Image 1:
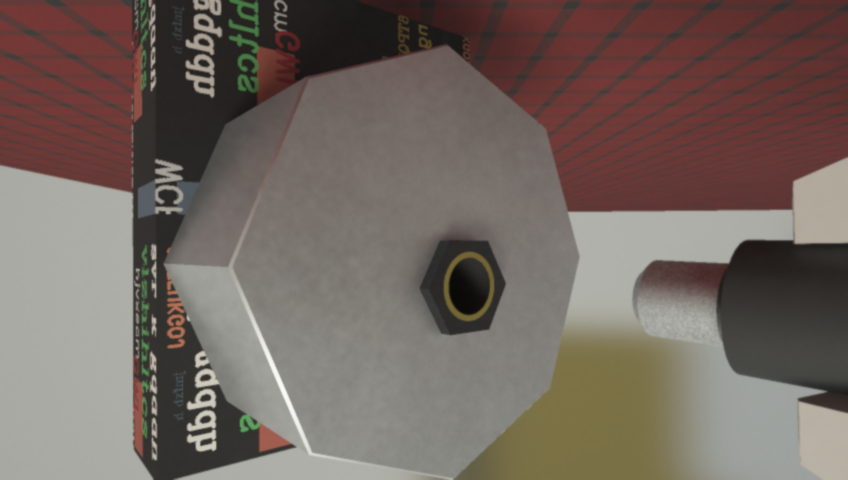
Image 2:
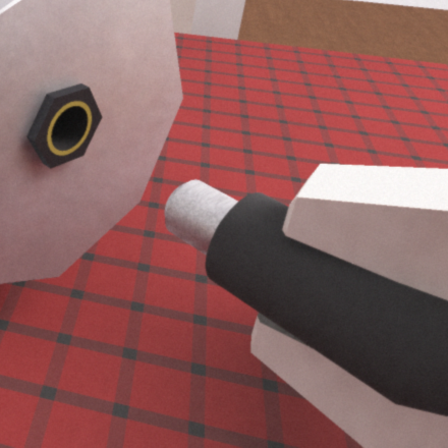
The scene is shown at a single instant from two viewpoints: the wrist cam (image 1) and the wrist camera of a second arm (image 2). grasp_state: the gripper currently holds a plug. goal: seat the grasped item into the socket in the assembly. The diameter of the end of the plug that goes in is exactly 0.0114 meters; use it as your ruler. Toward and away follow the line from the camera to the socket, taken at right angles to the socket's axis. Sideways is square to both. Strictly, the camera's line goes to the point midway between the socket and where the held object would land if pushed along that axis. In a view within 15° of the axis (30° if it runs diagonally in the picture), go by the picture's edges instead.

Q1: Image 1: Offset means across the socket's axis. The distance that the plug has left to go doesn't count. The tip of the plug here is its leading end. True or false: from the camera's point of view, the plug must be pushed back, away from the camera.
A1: False

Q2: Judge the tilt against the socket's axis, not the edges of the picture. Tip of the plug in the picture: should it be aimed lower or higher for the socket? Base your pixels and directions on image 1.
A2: lower

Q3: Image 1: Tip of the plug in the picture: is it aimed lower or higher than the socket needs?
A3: higher

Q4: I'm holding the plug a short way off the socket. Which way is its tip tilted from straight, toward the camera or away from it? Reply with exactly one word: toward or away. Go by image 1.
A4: toward

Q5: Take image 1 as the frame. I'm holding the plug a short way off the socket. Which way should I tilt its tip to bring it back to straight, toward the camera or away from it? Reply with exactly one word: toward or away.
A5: away

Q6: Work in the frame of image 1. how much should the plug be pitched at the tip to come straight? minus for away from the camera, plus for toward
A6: -2°
